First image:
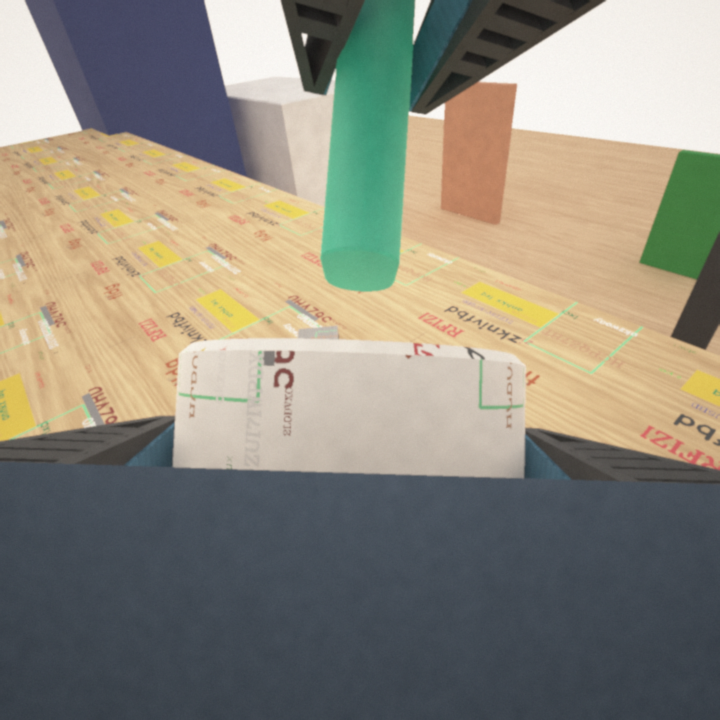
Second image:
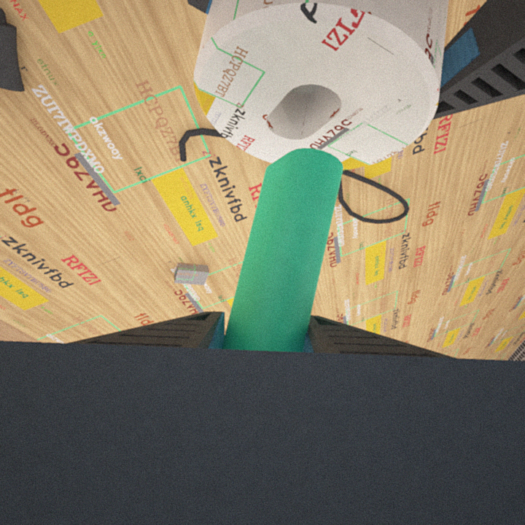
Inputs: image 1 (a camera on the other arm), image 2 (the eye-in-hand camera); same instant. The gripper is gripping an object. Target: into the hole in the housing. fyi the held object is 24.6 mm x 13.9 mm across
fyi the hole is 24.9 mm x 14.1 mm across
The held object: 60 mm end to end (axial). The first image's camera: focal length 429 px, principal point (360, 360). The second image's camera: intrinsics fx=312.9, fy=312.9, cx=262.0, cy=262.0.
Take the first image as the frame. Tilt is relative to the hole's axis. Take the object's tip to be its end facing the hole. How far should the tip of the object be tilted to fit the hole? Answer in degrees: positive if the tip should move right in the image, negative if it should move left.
+2°
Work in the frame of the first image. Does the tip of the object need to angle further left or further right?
Further right
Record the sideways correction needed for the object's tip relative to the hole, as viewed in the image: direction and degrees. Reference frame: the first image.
Right, 2°
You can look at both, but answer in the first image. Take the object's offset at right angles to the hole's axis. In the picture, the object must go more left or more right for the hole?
More right
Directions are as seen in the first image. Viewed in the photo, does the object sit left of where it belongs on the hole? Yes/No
Yes
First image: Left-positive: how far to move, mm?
-1.7 mm
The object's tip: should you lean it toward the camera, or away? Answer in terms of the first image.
away
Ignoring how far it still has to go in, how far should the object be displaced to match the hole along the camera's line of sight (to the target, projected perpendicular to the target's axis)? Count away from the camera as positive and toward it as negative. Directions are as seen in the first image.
+2.0 mm
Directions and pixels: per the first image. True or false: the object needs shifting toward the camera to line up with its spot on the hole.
False
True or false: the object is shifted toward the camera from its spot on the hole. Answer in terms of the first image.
True
